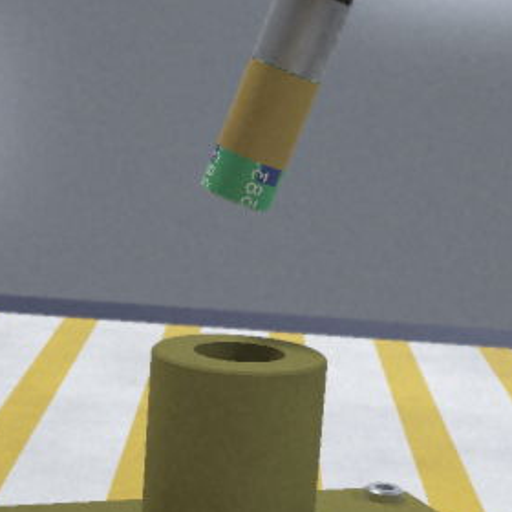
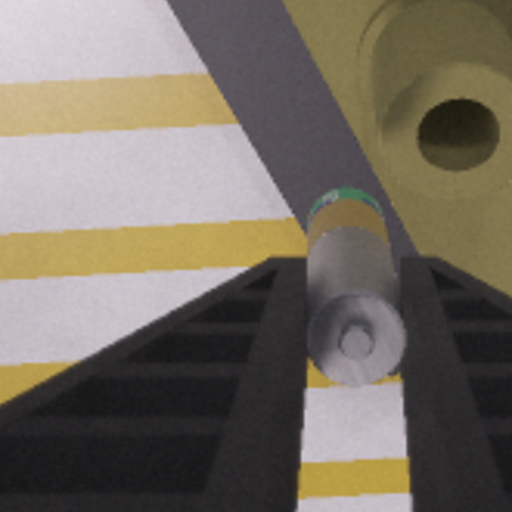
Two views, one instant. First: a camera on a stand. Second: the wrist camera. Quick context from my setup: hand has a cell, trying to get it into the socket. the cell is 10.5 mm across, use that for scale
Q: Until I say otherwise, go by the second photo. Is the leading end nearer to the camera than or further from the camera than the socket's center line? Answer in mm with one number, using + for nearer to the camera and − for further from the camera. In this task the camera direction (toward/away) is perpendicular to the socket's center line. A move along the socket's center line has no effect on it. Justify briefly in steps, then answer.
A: The second photo: leading end at [346, 224], socket at [458, 135]
The first photo: leading end at [234, 199], socket at [239, 351]
Let g be the gap along the axis, d the offset away from the second photo's camera, and s the offset to the right in the second photo
s ≈ -17.6 mm
In the second photo it looks 8.4 mm out along the axis: 0.5 g + 0.86 d + 0.08 s = 8.4
In the first photo it looks 21.9 mm out along the axis: 0.98 g - 0.02 d - 0.21 s = 21.9
Solving: g = 18.6 mm, d = 0.6 mm
Answer: -0.6
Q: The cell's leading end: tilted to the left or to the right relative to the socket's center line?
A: left
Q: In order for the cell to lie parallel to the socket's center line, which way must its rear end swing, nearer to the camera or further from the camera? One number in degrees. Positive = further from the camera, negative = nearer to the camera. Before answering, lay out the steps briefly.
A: Leading end at [346, 224]
30 mm back along its center line: [352, 295]
If it were straight, that would be at [355, 366]
The difference has a component of 63.1 px nearer to the camera
At about 6.9 px/mm, that's 63.1 / 6.9 = 9.1 mm
Its rear end leans asin(9.1 / 30) = 18° that way, so its leading end points further from the camera
Answer: 18
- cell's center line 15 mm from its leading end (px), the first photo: [273, 100]
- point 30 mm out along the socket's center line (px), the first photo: [255, 128]
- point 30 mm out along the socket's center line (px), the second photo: [484, 250]
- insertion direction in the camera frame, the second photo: [-0.04, -0.51, 0.86]
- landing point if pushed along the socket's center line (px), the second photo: [341, 155]
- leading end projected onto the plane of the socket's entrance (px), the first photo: [225, 325]
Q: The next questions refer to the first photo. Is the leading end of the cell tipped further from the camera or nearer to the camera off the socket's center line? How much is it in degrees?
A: 0°
